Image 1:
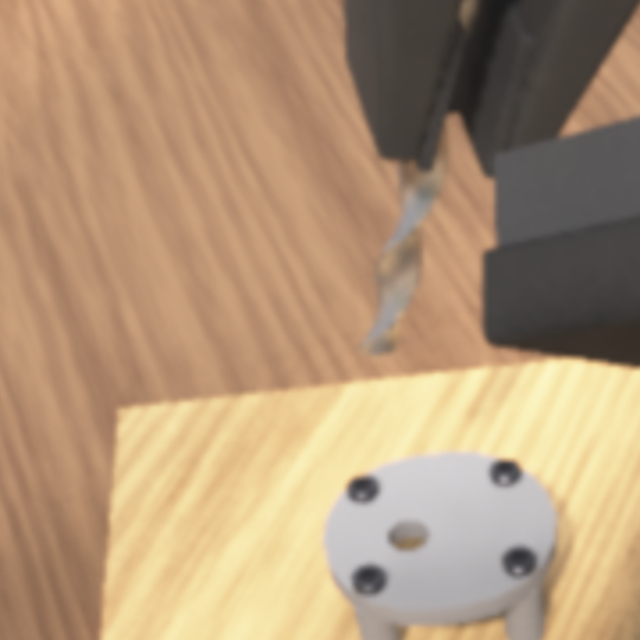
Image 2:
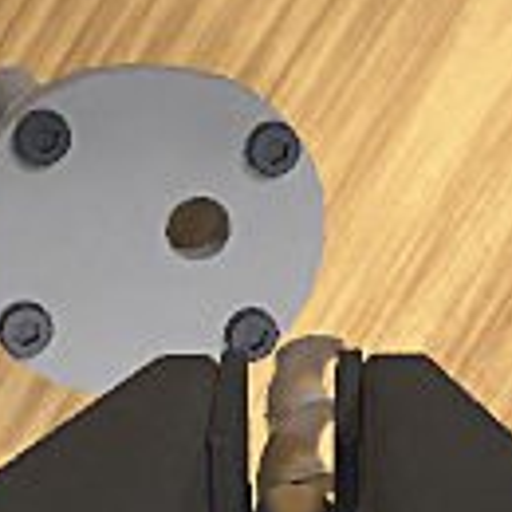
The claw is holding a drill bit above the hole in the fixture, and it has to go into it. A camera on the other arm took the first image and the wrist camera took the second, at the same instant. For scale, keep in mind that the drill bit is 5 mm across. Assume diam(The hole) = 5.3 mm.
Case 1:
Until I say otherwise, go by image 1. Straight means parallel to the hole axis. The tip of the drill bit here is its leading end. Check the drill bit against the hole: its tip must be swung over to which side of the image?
Right
